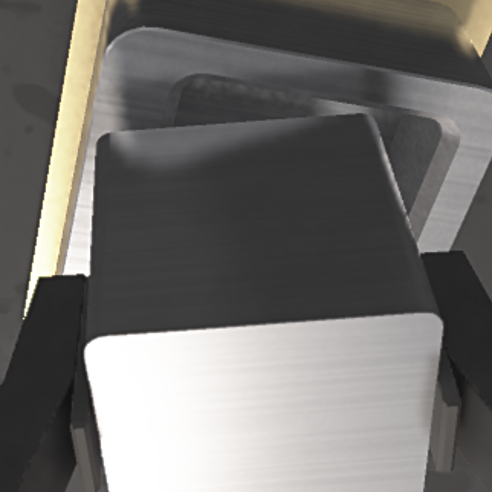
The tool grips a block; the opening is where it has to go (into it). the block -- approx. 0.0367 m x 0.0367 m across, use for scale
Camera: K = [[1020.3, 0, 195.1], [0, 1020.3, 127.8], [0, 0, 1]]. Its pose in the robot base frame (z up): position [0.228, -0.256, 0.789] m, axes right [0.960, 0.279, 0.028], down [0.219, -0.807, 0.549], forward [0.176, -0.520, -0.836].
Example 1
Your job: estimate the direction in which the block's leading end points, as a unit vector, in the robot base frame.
[-0.03, 0.04, -1.00]
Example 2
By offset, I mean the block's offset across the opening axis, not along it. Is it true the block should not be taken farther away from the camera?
No
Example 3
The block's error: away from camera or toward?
Toward the camera.
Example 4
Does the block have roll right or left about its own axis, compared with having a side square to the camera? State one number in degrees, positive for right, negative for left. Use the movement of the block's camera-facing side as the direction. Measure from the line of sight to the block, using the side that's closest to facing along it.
3.6
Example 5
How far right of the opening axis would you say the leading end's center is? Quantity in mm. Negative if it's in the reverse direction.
-6.6
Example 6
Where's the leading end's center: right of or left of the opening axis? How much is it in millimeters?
Left, 6.6 mm
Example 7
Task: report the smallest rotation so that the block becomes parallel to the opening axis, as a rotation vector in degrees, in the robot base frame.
[-2, -2, 0]
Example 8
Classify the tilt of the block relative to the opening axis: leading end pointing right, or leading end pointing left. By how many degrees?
Left, 0.8 degrees
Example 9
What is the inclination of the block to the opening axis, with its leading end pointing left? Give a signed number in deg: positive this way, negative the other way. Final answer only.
0.8
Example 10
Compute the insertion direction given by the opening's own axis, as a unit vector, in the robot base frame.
[0.00, 0.00, -1.00]
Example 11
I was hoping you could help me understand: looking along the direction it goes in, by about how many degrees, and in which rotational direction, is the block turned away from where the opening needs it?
15.7° counterclockwise
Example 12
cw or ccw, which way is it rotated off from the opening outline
ccw
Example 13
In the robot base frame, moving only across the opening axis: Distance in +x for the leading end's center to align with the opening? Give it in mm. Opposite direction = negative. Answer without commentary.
7.0
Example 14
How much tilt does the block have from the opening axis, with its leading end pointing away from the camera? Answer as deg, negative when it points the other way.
-2.6
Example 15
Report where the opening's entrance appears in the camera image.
[285, 213]
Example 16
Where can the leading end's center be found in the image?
[240, 229]
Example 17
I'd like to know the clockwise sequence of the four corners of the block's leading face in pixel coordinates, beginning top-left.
[93, 133], [377, 111], [366, 311], [122, 330]
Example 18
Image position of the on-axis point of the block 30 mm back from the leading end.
[262, 402]
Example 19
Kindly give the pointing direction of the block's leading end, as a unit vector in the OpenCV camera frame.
[-0.05, -0.58, 0.81]
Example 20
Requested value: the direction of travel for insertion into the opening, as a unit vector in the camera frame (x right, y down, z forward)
[-0.03, -0.55, 0.84]
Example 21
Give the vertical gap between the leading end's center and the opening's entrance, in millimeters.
5.2 mm
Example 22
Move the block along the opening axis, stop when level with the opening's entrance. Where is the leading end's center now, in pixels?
[237, 206]
